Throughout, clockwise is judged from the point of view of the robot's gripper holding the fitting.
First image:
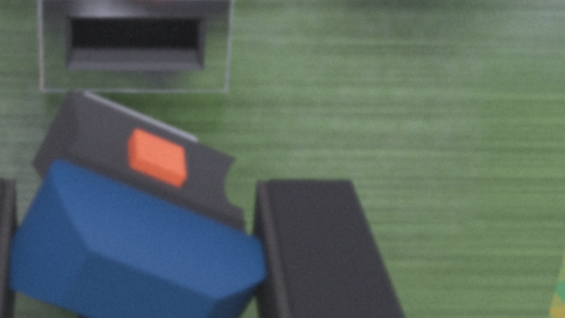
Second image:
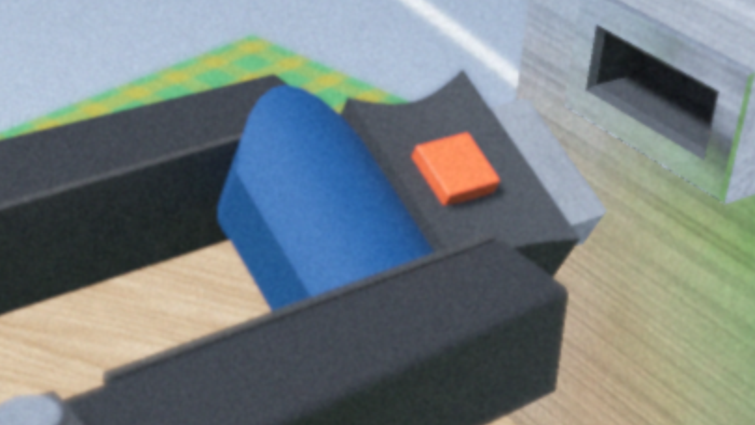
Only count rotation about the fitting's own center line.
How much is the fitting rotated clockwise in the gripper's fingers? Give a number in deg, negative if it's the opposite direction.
24.9
